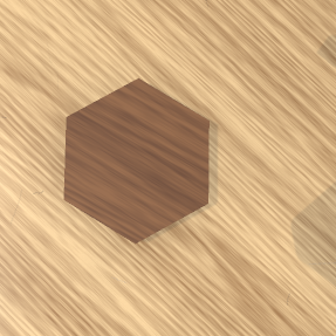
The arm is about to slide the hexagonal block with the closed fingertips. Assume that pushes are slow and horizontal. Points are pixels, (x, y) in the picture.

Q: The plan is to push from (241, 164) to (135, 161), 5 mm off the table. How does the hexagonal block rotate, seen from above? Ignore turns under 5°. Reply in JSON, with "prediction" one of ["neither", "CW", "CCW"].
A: {"prediction": "neither"}
